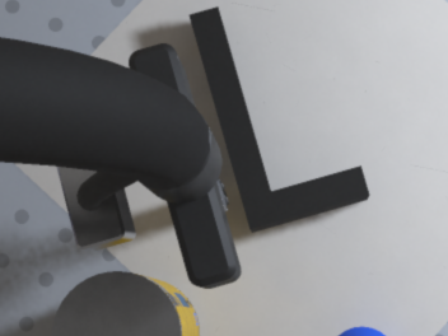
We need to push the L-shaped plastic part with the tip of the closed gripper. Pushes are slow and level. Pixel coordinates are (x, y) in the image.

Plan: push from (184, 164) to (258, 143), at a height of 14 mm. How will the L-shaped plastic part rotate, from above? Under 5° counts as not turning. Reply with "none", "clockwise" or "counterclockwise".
none
